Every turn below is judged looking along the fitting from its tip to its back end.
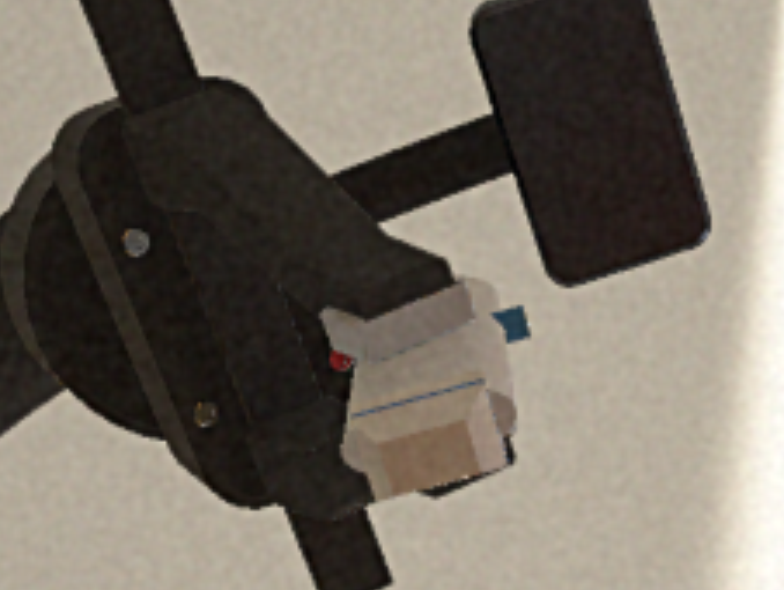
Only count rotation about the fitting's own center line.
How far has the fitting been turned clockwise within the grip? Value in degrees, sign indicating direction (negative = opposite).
3
